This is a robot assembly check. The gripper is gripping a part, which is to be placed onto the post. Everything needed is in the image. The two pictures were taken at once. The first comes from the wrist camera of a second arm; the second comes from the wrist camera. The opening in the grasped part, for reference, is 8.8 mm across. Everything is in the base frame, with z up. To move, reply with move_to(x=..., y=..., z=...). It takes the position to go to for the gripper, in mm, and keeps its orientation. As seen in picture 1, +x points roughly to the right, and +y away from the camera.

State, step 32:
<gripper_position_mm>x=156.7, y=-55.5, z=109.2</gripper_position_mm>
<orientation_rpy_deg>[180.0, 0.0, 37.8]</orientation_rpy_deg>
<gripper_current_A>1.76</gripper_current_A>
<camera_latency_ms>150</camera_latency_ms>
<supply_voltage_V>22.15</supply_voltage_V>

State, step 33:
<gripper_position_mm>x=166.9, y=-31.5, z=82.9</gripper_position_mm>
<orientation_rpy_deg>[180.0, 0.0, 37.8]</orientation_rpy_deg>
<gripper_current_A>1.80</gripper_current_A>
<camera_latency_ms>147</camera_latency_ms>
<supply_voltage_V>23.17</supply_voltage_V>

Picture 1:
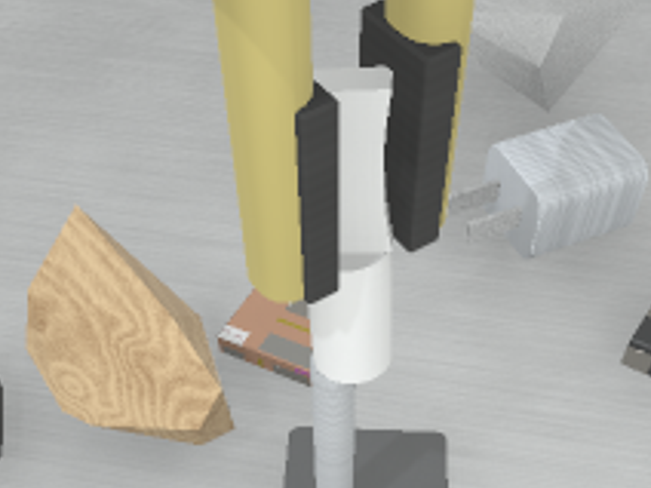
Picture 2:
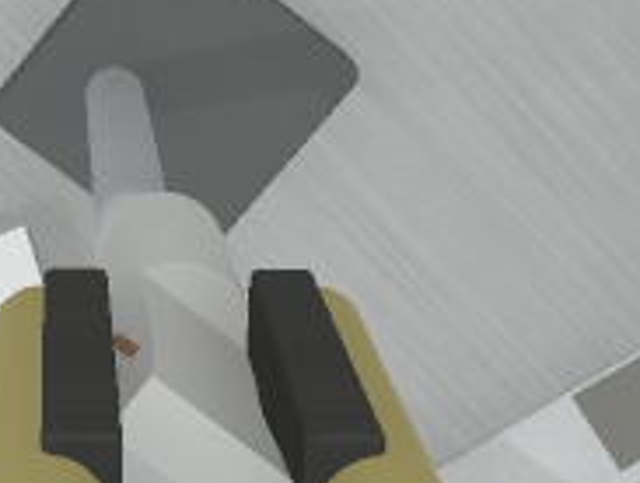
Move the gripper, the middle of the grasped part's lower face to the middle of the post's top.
move_to(x=163.3, y=-31.3, z=81.5)
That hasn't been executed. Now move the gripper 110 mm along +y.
move_to(x=166.9, y=78.5, z=82.9)
